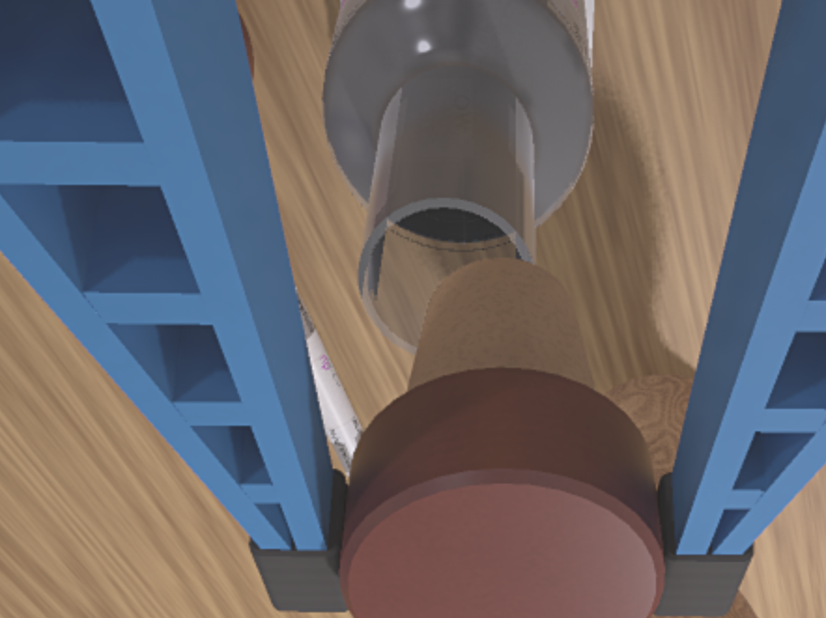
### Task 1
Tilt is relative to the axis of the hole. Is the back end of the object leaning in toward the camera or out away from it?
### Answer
away
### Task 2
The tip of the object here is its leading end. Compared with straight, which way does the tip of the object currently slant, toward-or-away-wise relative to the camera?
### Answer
Toward the camera
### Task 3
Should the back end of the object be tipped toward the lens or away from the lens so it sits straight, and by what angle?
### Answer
Toward the lens, 4°
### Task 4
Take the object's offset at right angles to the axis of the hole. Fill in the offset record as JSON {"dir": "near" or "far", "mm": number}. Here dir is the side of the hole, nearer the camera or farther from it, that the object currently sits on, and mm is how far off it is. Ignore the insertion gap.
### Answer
{"dir": "near", "mm": 15.9}
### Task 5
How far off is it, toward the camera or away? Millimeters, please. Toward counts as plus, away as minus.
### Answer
+15.9 mm
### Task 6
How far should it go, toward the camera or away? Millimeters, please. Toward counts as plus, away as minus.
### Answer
-15.9 mm
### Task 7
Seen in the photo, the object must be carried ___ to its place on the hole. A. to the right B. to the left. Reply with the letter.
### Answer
B
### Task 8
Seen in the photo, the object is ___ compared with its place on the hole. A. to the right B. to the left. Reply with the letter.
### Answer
A
